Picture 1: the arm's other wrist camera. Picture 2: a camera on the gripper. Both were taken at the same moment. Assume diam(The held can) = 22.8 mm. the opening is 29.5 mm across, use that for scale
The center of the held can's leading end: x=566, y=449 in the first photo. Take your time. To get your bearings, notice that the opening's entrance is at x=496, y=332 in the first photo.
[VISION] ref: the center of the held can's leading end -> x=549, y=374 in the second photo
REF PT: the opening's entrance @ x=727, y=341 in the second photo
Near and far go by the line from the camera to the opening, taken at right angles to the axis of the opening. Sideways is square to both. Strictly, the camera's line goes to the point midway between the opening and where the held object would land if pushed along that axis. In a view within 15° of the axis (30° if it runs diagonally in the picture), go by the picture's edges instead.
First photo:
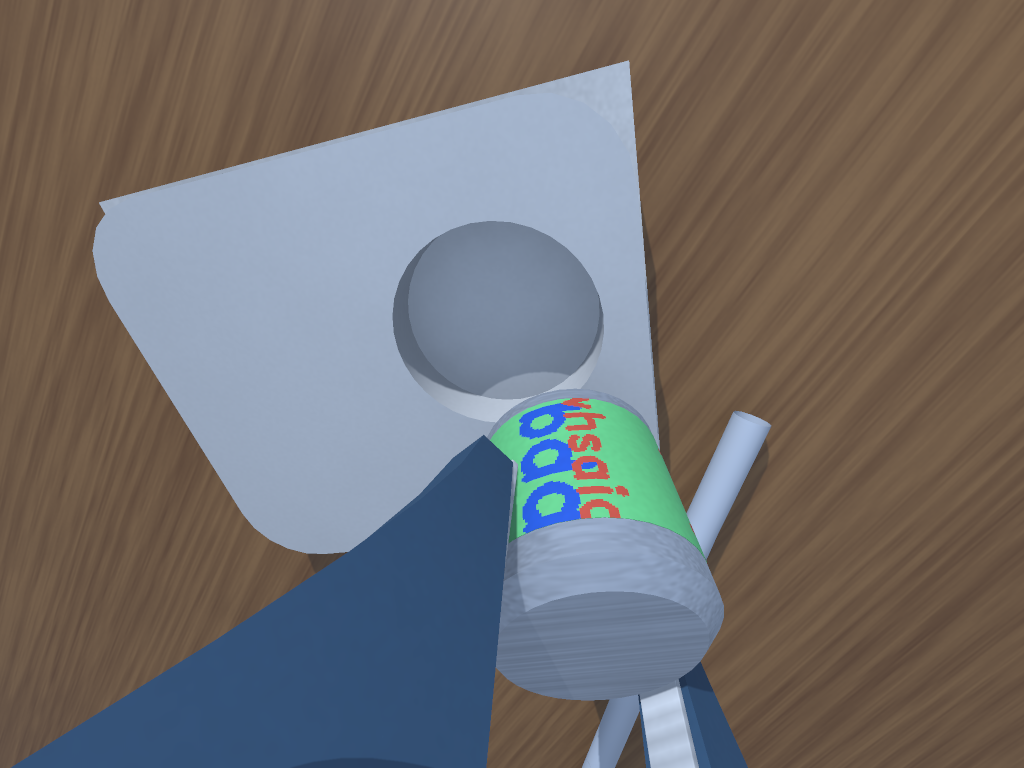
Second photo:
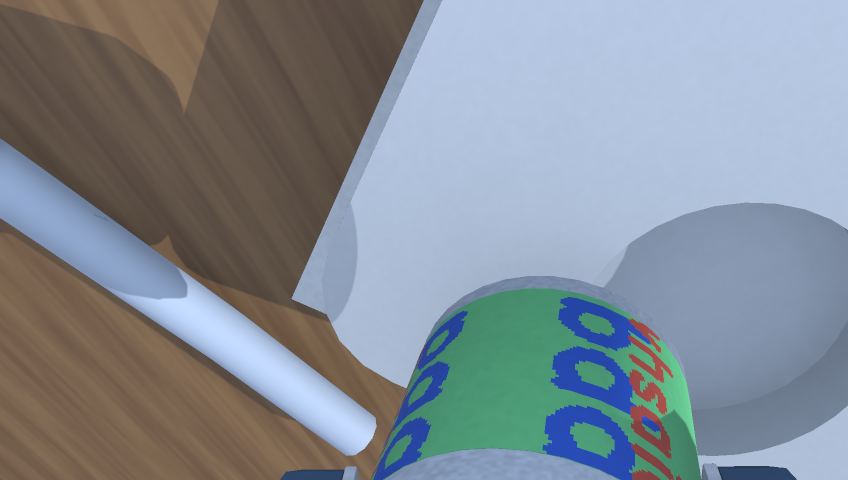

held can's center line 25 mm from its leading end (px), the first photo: x=596, y=634
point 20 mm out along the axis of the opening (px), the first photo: x=471, y=404
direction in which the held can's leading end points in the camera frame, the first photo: [-0.01, -0.55, 0.83]
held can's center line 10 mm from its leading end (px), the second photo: x=539, y=455
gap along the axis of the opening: 6.9 mm
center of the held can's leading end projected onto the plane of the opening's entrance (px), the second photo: x=544, y=330
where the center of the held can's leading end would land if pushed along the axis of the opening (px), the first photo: x=565, y=422
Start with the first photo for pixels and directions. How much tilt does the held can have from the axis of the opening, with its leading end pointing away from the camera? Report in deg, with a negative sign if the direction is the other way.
-5.6
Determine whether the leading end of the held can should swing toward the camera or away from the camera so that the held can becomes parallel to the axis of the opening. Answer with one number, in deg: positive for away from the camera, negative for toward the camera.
5.6
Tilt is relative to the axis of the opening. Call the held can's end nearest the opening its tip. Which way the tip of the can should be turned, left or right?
It should be turned to the right.
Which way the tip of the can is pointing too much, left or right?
It points too much to the left.
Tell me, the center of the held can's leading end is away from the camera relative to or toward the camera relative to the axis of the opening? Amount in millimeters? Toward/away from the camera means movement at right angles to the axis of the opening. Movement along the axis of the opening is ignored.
away, 13.2 mm
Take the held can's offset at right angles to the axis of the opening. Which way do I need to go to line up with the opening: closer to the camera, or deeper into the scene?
Closer to the camera.
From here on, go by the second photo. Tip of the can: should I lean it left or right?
Left.
